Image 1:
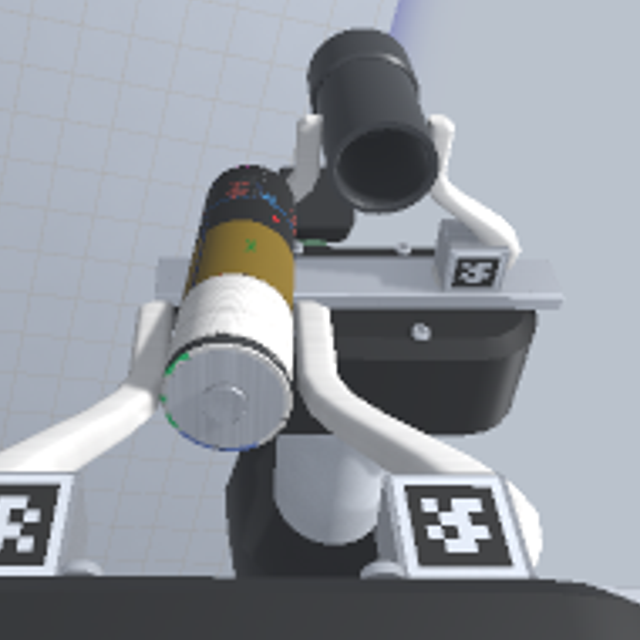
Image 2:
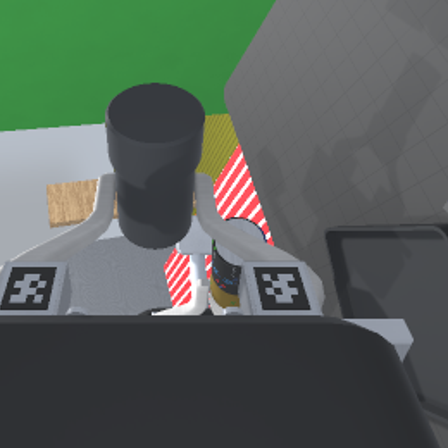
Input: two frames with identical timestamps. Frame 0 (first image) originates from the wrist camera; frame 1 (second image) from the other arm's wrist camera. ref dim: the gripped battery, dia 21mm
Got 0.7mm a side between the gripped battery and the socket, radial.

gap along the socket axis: 13 mm
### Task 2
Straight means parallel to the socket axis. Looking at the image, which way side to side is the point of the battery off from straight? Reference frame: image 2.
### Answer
Left
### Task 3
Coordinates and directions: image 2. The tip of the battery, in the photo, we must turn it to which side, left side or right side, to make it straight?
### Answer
right
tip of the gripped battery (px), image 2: [239, 241]
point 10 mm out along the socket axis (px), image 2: [155, 233]
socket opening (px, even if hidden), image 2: [155, 216]
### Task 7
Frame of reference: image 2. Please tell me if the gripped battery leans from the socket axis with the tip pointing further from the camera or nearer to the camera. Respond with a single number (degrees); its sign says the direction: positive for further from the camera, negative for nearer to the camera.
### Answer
-10
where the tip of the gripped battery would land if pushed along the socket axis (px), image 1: [249, 174]
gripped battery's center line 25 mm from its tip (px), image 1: [243, 258]
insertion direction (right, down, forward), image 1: [0.00, -0.52, 0.85]
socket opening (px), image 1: [383, 169]
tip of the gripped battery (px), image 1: [250, 205]
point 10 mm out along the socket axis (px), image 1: [389, 193]
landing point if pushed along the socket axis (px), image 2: [243, 220]
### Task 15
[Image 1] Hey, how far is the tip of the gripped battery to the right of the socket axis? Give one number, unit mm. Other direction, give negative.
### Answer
-32
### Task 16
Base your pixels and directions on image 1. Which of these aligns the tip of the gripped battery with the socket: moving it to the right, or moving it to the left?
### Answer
right
